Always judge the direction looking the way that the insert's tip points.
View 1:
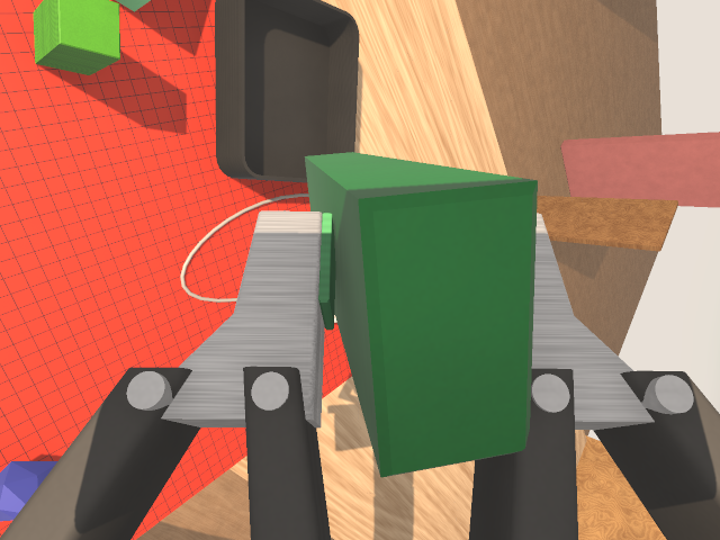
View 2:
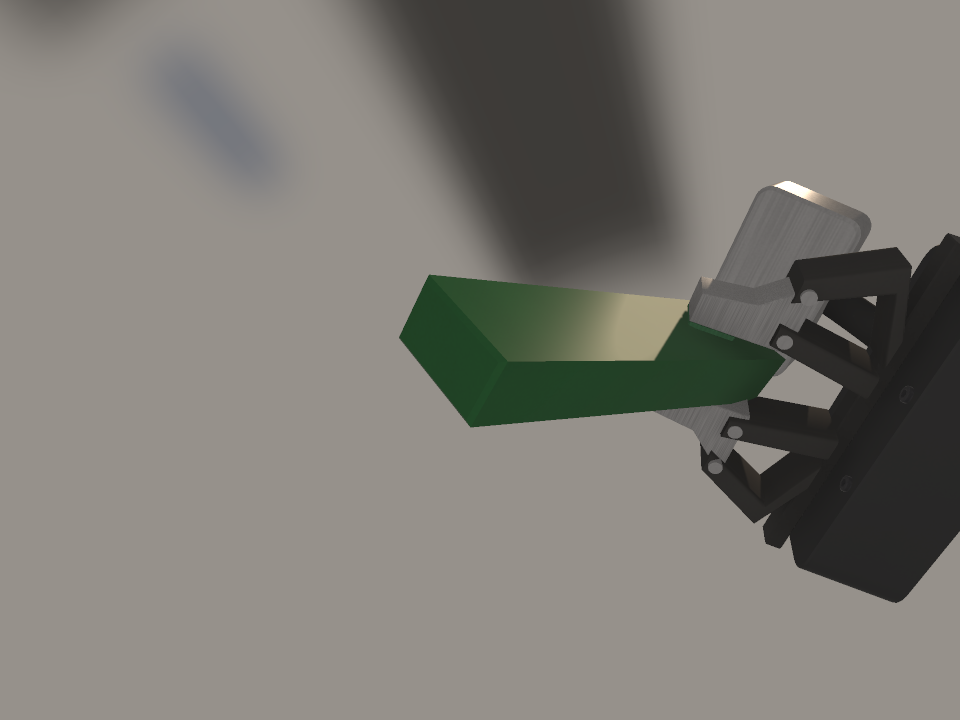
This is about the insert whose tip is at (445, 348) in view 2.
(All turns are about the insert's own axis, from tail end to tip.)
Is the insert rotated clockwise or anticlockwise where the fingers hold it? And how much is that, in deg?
anticlockwise, 5°

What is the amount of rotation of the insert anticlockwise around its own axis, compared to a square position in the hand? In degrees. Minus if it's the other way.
5

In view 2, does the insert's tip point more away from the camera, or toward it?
toward
